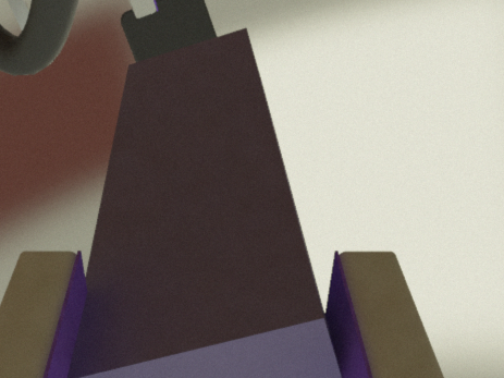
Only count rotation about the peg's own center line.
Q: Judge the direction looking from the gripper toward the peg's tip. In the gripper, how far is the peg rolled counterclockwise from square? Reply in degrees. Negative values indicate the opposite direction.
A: 18

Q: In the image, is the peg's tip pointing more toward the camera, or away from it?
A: away

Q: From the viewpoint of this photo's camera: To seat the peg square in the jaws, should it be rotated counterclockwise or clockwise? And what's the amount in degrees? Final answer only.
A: clockwise, 18°

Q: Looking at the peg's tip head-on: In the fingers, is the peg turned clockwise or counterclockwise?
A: clockwise
